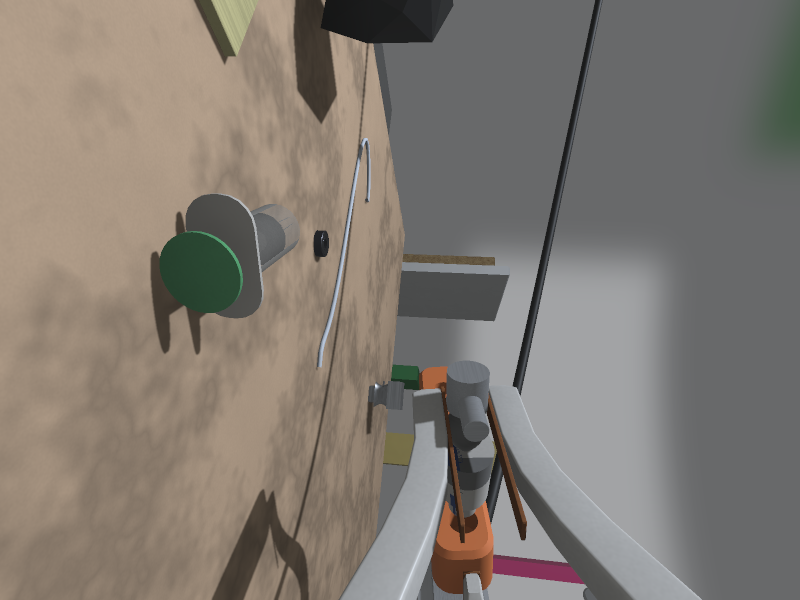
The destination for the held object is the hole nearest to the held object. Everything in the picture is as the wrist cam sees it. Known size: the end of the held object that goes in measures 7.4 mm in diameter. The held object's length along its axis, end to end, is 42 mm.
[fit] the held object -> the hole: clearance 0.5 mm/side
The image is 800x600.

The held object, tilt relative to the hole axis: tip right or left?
Left
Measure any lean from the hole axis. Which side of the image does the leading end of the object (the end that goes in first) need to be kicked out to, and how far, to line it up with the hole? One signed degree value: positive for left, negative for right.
-2°
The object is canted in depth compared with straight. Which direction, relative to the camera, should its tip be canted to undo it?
Away from the camera
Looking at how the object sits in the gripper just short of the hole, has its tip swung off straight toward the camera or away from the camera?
Its tip has swung 3° toward the camera.
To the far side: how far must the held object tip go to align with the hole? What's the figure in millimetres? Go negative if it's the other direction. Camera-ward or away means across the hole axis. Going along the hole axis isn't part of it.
4.3
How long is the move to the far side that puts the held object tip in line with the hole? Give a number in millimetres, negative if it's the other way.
4.3
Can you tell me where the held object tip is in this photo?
(462, 506)
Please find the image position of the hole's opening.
(463, 520)
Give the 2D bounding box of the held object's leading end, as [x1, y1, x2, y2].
[448, 495, 476, 518]
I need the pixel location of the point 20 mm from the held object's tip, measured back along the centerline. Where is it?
(464, 447)
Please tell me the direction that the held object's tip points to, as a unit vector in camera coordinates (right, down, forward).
[0.02, 0.92, 0.39]
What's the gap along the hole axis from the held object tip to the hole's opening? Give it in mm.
10.6 mm
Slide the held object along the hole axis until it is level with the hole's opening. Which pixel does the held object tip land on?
(462, 533)
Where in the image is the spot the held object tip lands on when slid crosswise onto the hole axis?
(463, 493)
